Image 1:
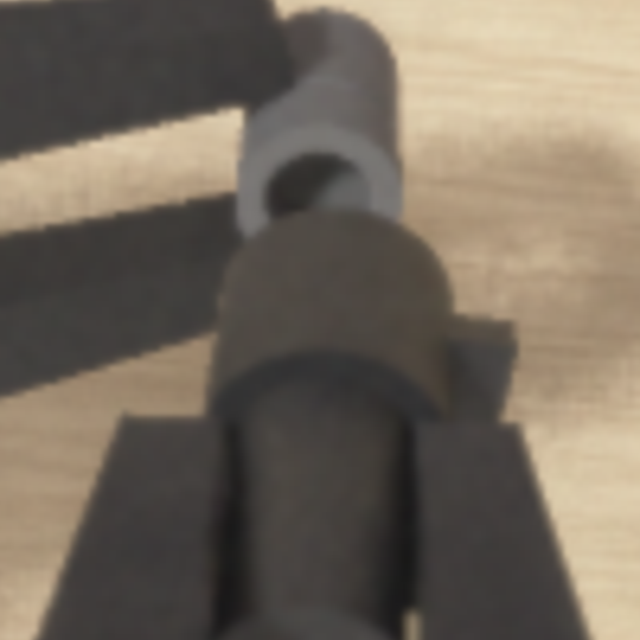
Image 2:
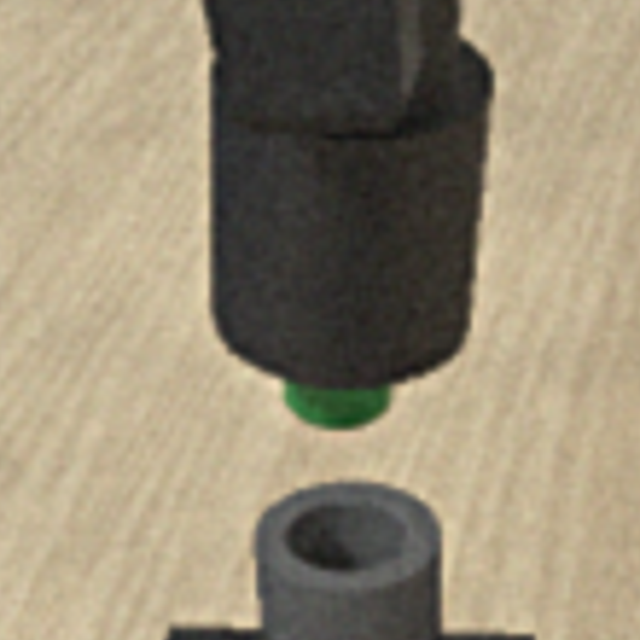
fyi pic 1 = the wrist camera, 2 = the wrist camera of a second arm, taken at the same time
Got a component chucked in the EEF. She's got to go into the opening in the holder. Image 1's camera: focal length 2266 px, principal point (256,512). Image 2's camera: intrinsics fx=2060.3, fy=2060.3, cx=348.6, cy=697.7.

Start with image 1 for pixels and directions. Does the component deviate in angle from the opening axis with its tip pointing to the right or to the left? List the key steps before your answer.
Tip at (340,256)
30 mm back along its center line: (320,511)
If it were straight, that would be at (338,482)
The difference has a component of 17.1 px to the left
At about 15.47 px/mm, that's 17.1 / 15.47 = 1.1 mm
Its tail end leans asin(1.1 / 30) = 2° that way, so its tip points to the right
Final answer: right
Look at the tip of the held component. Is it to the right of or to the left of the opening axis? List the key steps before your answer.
Tip at (340,256), opening at (319,202)
Gap along the axis ≈ 9.9 mm
Pushed straight in, it lands at (341,195)
Its miss has a component of 22.2 px to the right
Scale that way ≈ 12.7 px/mm
Offset = 22.2 / 12.7 = 1.7 mm
Final answer: right
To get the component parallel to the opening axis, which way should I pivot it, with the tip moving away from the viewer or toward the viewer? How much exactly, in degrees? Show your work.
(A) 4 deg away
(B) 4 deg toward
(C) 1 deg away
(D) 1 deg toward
If it were straight, the component would be seen about 29° from end-on
It's seen about 33° from end-on
Its tail end leans 33 - 29 = 4° away from the viewer, so its tip points toward the viewer
Final answer: A
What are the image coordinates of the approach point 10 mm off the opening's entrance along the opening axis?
(317,264)
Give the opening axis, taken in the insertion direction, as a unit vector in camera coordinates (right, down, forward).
[0.04, -0.58, 0.82]
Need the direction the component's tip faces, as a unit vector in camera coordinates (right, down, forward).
[0.07, -0.64, 0.76]
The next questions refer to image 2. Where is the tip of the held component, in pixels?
(337,399)
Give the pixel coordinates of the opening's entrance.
(347,533)
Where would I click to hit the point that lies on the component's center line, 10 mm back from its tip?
(343,271)
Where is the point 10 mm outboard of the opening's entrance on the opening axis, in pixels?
(342,412)
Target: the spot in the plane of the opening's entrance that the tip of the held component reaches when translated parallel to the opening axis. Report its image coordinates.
(342,518)
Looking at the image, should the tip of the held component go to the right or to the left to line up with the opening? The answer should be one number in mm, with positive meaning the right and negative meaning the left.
0.3
